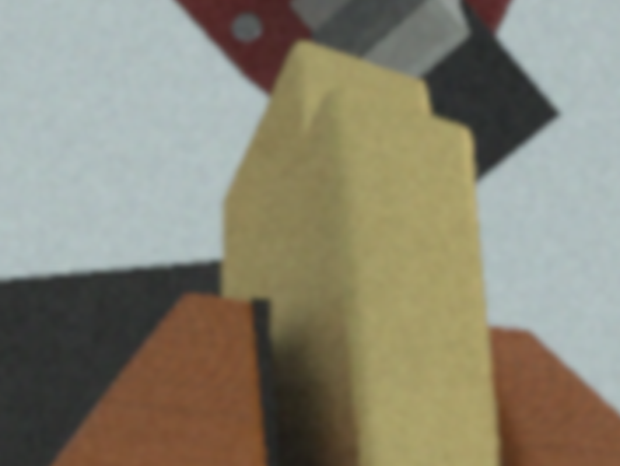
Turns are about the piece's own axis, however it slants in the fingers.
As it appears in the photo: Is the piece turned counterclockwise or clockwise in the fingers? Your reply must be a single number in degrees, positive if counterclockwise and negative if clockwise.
-13
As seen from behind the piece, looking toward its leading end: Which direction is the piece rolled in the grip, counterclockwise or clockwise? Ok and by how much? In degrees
Clockwise, 13 degrees
